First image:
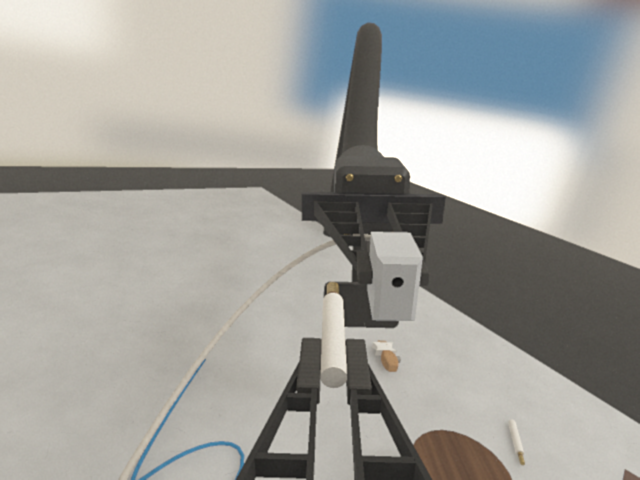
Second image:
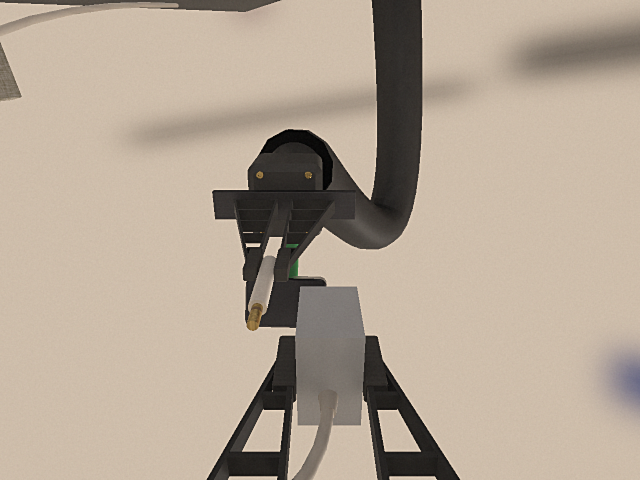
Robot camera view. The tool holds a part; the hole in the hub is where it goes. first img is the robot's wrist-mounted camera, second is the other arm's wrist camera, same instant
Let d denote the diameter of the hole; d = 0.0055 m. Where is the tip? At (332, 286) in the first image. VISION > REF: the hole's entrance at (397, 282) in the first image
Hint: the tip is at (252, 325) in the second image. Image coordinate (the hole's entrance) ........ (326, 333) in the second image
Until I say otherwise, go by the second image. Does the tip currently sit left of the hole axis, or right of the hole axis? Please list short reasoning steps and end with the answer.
Tip at (252, 325), hole at (326, 333)
Gap along the axis ≈ 5.6 mm
Pushed straight in, it lands at (250, 334)
Its miss has a component of 76.1 px left
Scale that way ≈ 2.7 px/mm
Offset = 76.1 / 2.7 = 28.2 mm
Answer: Left
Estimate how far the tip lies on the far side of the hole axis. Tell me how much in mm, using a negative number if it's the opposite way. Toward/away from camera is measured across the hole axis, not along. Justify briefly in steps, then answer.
Tip at (252, 325), hole at (326, 333)
Gap along the axis ≈ 5.6 mm
Pushed straight in, it lands at (250, 334)
Its miss has a component of 9.6 px away from the camera
Scale that way ≈ 2.24 px/mm
Offset = 9.6 / 2.24 = 4.3 mm
Answer: 4.3
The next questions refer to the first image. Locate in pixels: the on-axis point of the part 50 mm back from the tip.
(333, 364)
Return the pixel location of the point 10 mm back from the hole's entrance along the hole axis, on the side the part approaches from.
(401, 293)
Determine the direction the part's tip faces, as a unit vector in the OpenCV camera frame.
[0.02, -0.38, 0.92]
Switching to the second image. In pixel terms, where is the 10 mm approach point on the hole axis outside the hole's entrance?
(326, 318)
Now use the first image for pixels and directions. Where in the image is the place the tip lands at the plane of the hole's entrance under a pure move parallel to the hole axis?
(332, 279)
